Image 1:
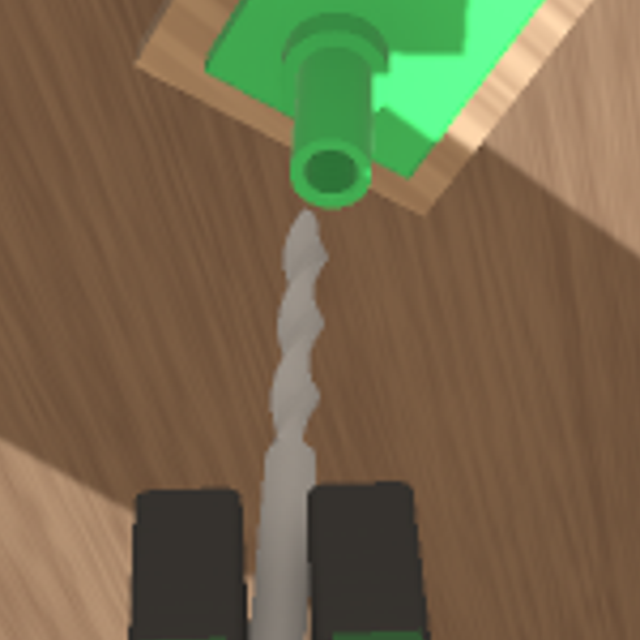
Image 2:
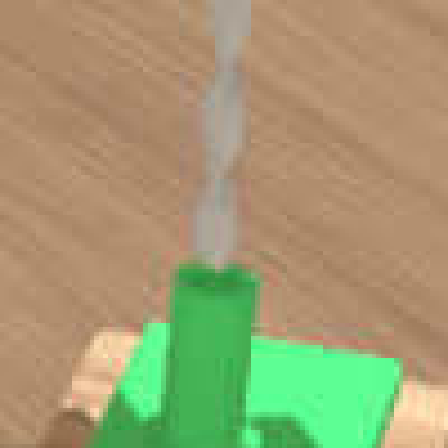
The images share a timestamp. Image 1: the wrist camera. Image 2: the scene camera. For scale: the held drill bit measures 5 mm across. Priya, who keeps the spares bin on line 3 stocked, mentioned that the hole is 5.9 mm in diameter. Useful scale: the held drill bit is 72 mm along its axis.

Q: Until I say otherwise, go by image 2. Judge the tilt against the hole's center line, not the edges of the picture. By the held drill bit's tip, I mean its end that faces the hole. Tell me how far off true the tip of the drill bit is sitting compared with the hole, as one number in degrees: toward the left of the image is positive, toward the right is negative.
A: -2°

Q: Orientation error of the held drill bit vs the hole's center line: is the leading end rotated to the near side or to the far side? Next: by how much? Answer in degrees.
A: 3° to the near side

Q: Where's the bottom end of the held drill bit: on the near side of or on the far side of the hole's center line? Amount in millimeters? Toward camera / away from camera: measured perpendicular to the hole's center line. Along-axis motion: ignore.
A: 5 mm to the near side

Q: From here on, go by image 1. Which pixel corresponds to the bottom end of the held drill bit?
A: (308, 227)

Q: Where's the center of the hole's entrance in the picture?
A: (330, 174)

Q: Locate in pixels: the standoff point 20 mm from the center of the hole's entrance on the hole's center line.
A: (325, 286)

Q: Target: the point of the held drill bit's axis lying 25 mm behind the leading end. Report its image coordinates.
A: (298, 363)

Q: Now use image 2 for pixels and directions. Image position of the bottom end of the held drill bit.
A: (212, 262)

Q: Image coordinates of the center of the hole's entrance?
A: (216, 279)

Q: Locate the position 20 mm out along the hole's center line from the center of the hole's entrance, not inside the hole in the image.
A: (233, 110)

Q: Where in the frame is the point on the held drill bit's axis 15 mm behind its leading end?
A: (221, 131)

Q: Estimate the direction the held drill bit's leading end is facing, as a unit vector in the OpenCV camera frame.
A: [-0.02, 0.93, 0.36]

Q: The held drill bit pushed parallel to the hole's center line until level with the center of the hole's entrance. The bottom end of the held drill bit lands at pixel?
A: (208, 298)

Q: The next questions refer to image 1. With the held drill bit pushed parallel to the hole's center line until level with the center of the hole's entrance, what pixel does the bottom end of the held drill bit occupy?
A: (309, 205)
